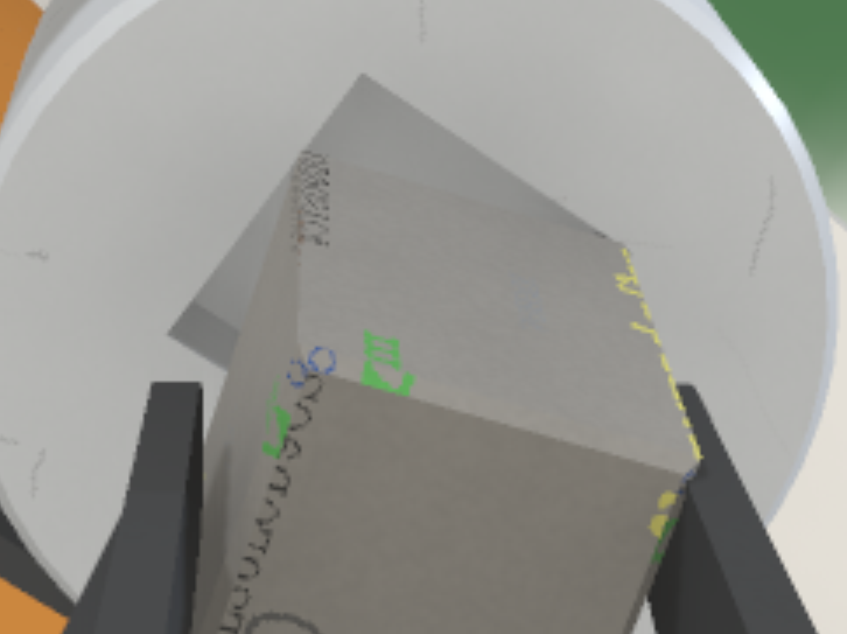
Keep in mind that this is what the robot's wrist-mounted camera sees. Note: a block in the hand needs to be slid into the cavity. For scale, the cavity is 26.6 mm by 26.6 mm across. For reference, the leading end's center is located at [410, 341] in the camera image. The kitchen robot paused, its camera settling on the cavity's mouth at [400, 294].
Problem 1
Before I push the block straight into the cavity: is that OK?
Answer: Not yet. Turn the block 18 deg clockwise, as seen from its tail end. Then guide it straight in.
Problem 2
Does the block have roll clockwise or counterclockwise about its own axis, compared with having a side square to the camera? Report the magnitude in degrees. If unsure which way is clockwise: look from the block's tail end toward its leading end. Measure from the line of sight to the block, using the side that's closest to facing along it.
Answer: Clockwise, 23 deg
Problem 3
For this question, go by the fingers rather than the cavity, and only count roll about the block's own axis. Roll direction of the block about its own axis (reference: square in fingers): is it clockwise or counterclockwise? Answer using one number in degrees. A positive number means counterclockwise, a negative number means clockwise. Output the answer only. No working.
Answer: -17
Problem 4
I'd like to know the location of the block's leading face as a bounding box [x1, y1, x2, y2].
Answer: [218, 159, 606, 514]
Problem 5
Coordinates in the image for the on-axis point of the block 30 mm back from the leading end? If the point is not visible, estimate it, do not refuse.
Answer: [432, 556]
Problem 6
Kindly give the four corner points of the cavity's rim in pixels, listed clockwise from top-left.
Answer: [362, 72], [633, 253], [435, 503], [166, 334]
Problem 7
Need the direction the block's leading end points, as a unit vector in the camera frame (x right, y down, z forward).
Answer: [-0.02, -0.24, 0.97]
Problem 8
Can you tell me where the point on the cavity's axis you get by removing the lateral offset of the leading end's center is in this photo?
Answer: [407, 337]
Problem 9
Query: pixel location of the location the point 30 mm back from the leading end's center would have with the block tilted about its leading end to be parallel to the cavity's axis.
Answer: [446, 555]
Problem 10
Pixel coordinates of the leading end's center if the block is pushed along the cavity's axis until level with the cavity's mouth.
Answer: [403, 297]
